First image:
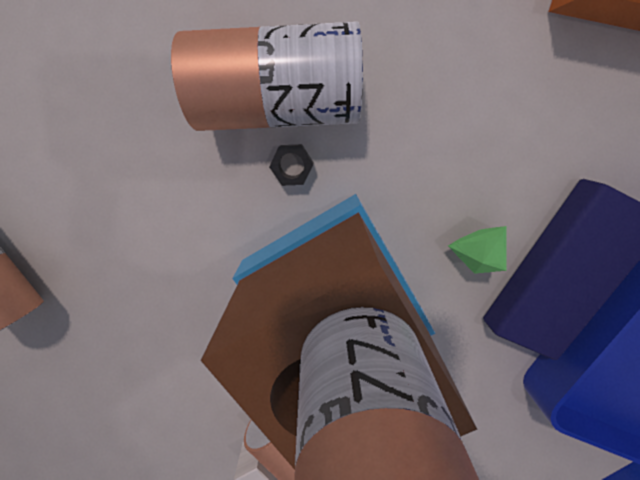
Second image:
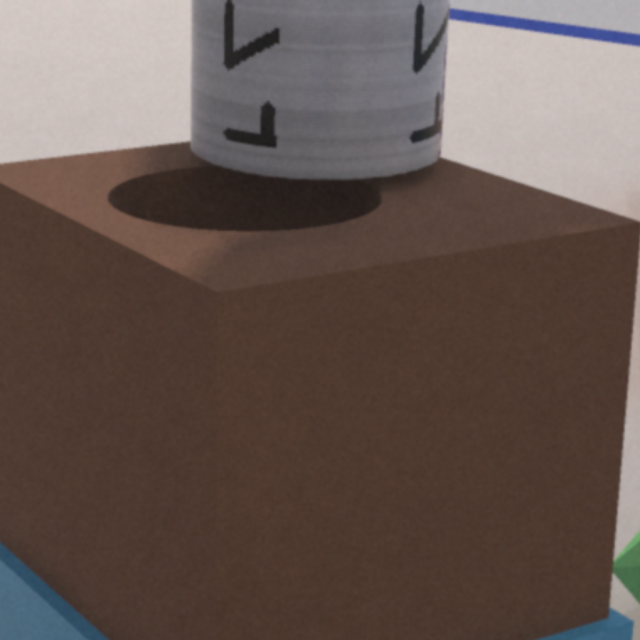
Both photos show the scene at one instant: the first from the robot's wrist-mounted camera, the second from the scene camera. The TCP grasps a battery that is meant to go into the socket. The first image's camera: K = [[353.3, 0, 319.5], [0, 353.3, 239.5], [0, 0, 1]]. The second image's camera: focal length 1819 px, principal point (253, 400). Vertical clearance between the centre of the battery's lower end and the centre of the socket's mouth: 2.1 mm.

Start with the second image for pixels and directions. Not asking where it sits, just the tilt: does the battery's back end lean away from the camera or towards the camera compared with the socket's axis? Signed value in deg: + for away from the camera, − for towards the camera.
-1
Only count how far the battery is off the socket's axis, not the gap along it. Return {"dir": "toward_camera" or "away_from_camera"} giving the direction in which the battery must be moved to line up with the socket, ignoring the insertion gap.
{"dir": "toward_camera"}
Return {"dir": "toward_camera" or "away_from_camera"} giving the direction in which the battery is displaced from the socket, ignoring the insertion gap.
{"dir": "away_from_camera"}
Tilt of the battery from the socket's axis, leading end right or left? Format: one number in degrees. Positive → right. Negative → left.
-1
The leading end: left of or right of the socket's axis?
right
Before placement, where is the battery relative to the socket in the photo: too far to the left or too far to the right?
It's too far to the right.
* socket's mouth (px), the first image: (326, 400)
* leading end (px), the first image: (360, 358)
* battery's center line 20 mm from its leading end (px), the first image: (371, 417)
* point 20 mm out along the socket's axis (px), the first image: (328, 462)
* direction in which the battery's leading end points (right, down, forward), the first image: [-0.01, -0.35, 0.94]
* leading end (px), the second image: (315, 150)
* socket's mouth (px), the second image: (244, 196)
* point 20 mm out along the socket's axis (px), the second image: (245, 32)
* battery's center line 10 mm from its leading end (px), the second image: (317, 74)
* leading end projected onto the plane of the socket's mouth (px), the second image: (315, 165)
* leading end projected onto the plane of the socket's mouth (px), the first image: (359, 353)
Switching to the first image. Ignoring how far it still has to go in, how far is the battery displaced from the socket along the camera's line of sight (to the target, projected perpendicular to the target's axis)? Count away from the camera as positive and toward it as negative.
-15.9 mm
